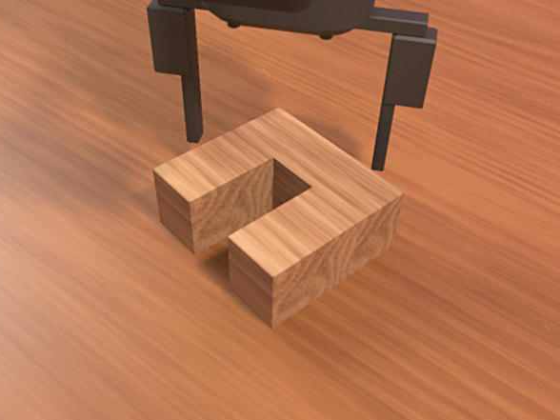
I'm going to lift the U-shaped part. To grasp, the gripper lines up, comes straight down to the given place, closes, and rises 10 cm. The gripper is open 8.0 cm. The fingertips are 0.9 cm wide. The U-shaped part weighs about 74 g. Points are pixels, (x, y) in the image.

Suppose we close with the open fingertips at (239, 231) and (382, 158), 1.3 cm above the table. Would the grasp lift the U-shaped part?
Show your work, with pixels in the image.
Way in: clear.
The fingers overlap it by 1.8 cm from their tips.
Width at the pads: 2.5 cm
Once gripped, the pads press on it head-on.
Weight: about 74 g
Center of mass: (281, 204), 1.9 cm horizontally from the middle of where it's gripped
The pads can hold that.
Answer: Yes
